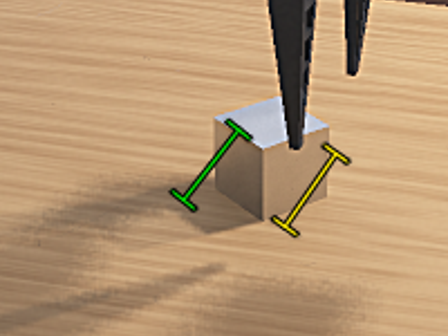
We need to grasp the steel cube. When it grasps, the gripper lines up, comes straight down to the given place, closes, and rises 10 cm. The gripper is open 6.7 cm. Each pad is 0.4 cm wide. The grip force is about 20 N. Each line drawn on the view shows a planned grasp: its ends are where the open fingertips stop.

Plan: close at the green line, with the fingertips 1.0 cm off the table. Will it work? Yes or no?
No
